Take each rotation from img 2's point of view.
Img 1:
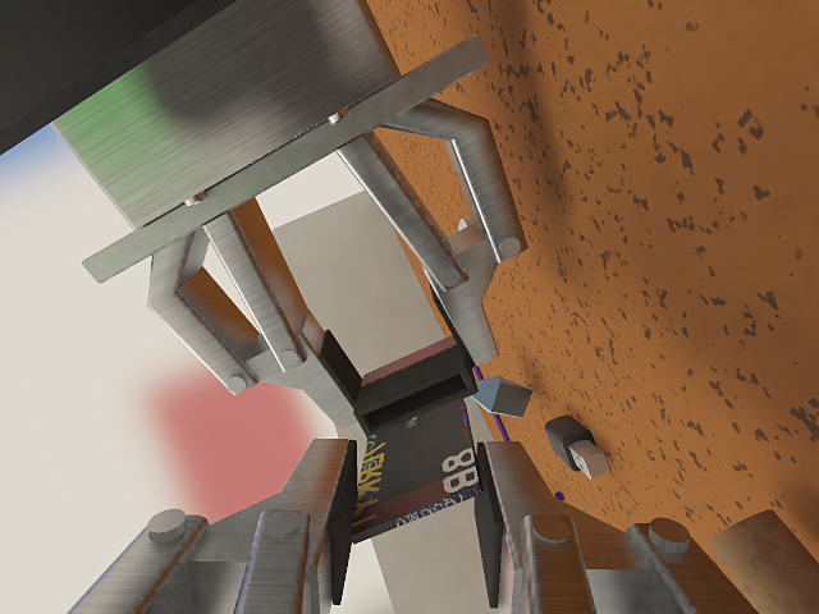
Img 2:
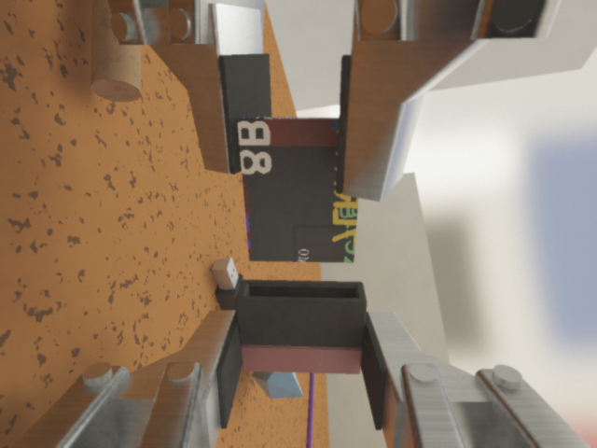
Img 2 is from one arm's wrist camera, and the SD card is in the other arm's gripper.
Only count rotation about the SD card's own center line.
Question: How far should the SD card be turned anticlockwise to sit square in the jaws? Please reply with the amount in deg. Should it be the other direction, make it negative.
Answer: -26

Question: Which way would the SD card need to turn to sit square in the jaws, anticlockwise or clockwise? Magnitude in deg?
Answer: clockwise, 26 degrees
